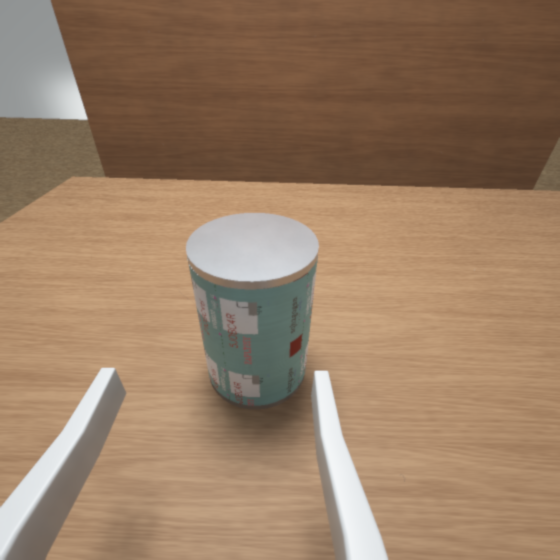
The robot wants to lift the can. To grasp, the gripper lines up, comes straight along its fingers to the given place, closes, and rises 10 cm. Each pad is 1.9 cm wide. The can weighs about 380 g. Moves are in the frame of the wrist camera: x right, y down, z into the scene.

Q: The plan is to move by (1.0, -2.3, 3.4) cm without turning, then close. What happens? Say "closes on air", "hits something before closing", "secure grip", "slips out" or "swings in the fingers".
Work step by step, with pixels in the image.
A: Open fingertips: (169, 320) and (324, 322)
Their height above the table: 7.7 cm
Way in: clear.
The fingers overlap it by 0.6 cm from their tips.
They meet a corner or a slope.
That's too steep for friction to hold.
Answer: slips out
